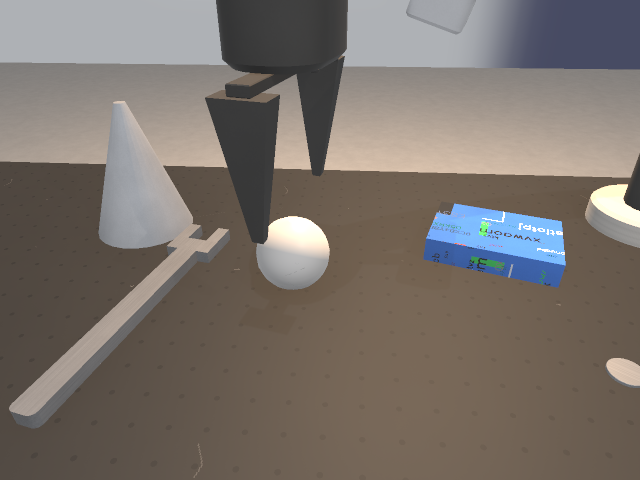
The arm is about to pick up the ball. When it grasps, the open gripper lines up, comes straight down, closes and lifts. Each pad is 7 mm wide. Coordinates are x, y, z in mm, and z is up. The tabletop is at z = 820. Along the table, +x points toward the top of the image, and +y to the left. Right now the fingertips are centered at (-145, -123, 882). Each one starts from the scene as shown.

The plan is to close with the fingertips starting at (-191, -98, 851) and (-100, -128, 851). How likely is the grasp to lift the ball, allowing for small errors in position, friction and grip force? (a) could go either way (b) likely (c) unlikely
a

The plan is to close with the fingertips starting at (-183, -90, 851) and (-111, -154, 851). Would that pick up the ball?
Yes.

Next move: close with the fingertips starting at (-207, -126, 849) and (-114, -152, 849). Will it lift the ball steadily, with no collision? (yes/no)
no

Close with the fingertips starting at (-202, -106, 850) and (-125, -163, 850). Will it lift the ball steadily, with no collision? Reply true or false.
false

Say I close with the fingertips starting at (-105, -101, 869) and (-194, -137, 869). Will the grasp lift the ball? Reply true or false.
false

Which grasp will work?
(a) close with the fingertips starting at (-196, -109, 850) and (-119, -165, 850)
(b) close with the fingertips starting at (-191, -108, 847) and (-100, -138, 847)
(b)

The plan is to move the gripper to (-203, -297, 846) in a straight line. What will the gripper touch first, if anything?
Nothing

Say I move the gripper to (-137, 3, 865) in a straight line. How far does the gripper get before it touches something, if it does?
All the way

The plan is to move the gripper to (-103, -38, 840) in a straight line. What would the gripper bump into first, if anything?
Nothing
